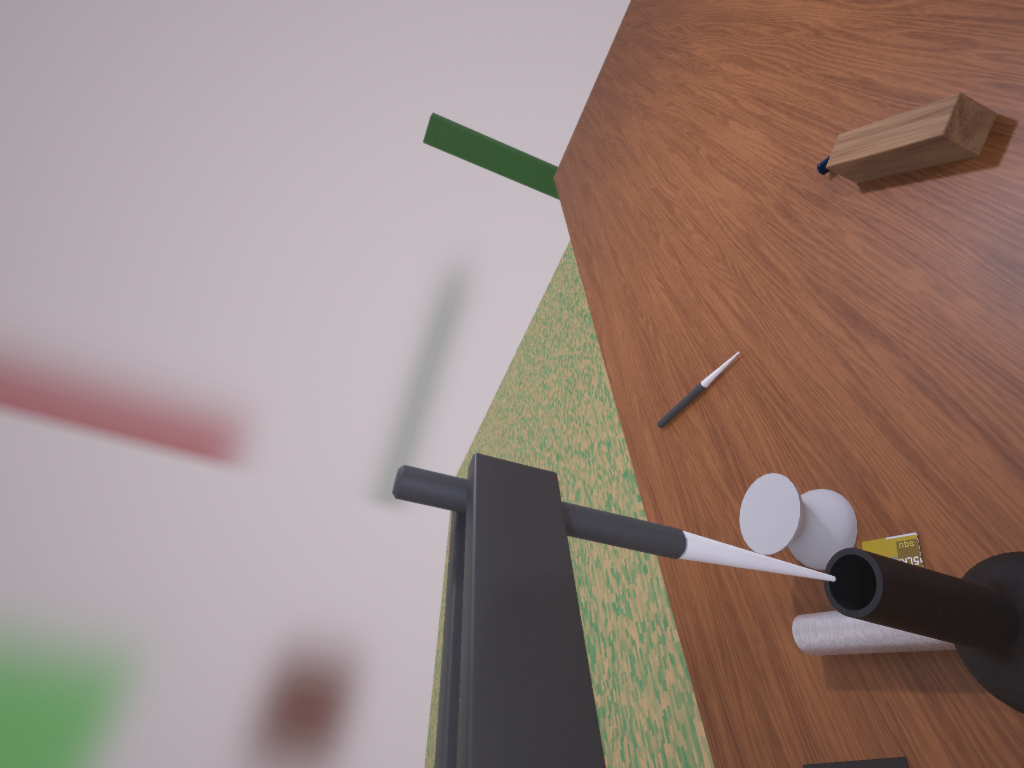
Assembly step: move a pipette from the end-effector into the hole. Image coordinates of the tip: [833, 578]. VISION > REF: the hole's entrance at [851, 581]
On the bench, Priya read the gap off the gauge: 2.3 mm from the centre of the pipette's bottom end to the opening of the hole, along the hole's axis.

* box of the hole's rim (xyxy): [828, 554, 876, 610]

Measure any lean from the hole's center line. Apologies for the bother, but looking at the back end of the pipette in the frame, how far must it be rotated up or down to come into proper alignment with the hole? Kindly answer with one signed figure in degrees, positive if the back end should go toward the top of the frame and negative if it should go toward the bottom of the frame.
+2°

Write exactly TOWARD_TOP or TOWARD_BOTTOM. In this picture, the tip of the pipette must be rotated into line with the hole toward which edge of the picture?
TOWARD_BOTTOM

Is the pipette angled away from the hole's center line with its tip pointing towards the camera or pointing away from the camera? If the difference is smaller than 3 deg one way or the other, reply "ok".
ok

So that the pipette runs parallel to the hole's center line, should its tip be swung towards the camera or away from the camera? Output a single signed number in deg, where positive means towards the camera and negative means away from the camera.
-1
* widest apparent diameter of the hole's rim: 56 px
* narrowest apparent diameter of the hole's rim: 47 px

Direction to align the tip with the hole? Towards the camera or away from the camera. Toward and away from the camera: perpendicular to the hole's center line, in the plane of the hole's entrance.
towards
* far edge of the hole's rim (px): [829, 575]
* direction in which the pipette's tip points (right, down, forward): [0.94, 0.26, 0.23]
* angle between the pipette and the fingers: 90 deg
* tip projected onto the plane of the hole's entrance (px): [840, 580]
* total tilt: 2 deg
